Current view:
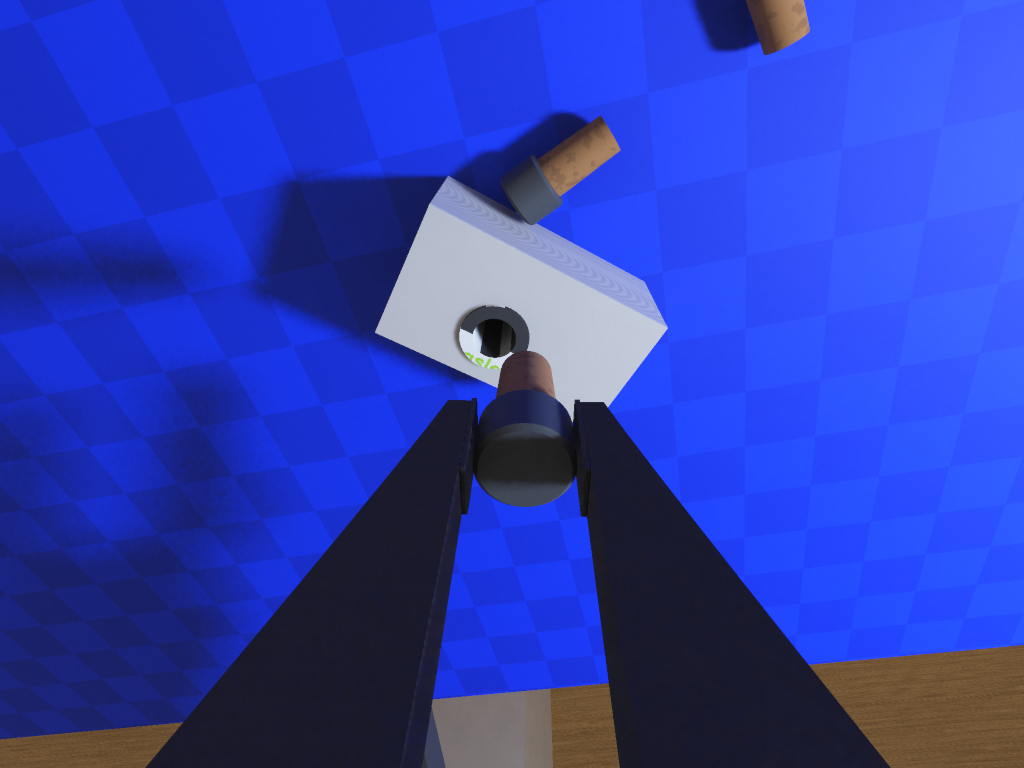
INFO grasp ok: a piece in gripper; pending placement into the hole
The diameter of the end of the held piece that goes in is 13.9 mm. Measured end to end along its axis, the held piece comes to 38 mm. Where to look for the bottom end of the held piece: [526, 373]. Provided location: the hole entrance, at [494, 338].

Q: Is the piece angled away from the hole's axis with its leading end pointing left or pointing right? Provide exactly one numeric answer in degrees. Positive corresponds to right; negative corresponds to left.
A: 0.2

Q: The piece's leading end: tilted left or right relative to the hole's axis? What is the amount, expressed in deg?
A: 0.2° right

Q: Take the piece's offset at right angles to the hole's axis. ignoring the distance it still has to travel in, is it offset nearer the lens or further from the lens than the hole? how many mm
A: nearer the lens, 14.0 mm

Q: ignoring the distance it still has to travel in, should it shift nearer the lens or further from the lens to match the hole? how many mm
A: further from the lens, 14.0 mm

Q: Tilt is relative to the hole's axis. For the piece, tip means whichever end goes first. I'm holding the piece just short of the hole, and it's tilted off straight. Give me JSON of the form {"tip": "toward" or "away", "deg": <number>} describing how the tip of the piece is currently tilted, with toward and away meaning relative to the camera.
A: {"tip": "away", "deg": 3.0}

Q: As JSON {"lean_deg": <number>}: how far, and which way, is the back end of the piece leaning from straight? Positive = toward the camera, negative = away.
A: {"lean_deg": 3.0}
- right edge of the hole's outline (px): [516, 340]
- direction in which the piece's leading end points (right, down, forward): [0.03, -0.48, 0.87]
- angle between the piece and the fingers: 0.0°
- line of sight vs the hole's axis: 27.3°
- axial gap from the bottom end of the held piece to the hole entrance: 44.7 mm
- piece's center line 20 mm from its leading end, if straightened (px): [525, 421]
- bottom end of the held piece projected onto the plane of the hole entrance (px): [526, 301]
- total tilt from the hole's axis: 3.0°
